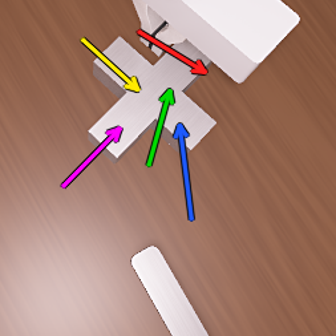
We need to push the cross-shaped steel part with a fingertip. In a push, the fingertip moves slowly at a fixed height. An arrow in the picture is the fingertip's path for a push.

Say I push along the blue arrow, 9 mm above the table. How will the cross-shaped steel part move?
It slides, and turns counterclockwise by about 25° (seen from above).
